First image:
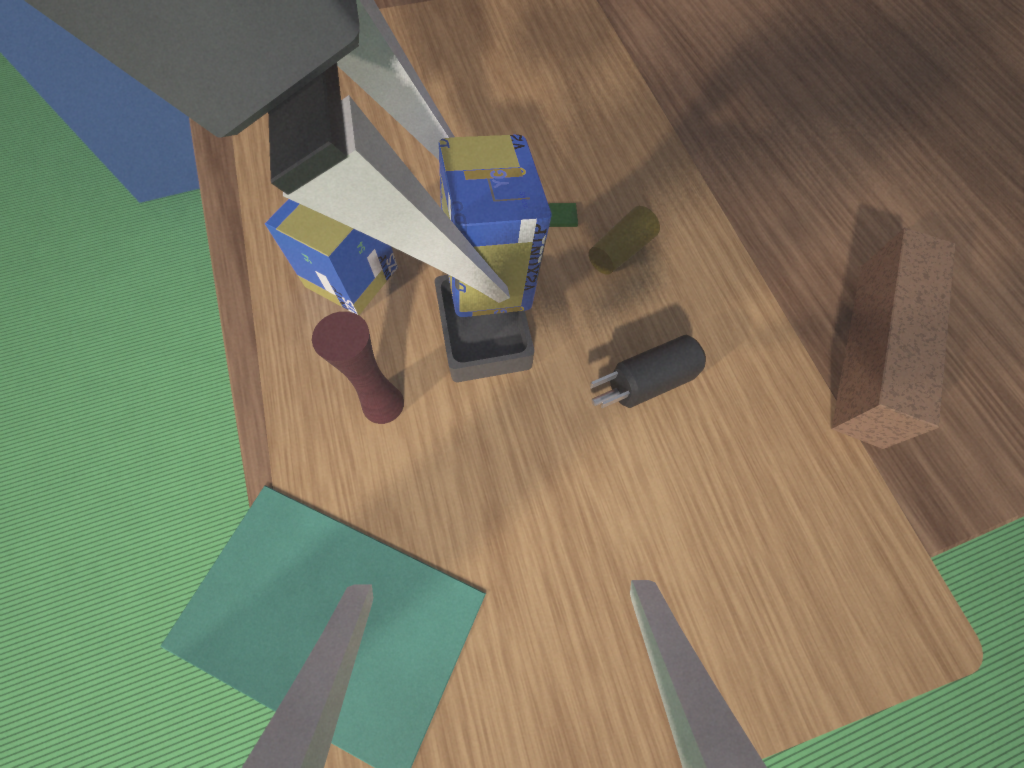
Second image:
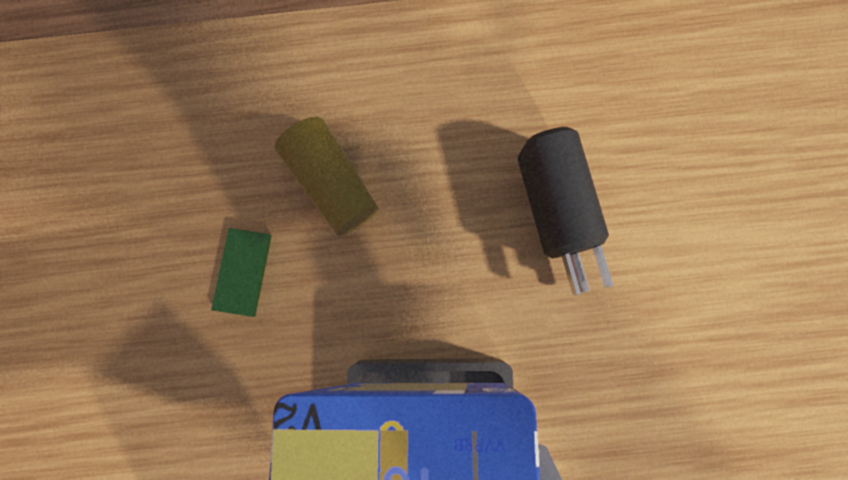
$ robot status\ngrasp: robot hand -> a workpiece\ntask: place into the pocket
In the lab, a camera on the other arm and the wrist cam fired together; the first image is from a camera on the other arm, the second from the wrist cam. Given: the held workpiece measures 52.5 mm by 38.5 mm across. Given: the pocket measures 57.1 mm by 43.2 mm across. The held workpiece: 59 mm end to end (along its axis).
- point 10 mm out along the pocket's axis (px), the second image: (430, 436)
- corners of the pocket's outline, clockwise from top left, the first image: (439, 280), (509, 269), (529, 351), (453, 364)
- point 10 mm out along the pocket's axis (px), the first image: (482, 305)
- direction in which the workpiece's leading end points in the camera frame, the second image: [0.10, 0.24, 0.97]

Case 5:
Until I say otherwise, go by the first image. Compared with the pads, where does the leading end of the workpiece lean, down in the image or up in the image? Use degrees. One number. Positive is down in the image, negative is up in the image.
7

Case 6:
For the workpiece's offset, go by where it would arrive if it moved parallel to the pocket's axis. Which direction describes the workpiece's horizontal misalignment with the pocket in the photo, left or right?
Right

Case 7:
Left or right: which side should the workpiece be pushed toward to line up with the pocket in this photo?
left
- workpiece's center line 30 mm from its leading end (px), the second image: (417, 469)
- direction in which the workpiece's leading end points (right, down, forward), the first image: [-0.10, 0.48, 0.87]
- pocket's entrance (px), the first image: (482, 314)

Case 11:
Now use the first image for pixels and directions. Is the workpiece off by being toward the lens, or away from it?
Away from the lens, 0.8 mm.

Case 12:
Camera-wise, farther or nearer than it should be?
Farther
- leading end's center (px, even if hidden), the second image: (428, 449)

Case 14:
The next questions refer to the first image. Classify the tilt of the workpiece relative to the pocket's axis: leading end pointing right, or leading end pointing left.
left

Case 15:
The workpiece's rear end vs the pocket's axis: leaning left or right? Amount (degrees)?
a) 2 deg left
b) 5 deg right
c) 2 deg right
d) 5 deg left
b

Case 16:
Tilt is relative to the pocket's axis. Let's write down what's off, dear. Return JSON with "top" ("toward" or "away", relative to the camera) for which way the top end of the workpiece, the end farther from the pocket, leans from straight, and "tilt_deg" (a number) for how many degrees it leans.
{"top": "away", "tilt_deg": 5}

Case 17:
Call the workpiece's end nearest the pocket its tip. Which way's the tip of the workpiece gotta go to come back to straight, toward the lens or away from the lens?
Away
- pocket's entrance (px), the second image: (430, 430)
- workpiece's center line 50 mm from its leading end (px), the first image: (491, 193)
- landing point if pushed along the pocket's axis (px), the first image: (487, 313)
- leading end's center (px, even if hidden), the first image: (485, 273)
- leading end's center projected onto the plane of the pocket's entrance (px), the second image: (429, 422)
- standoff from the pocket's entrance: 39.1 mm
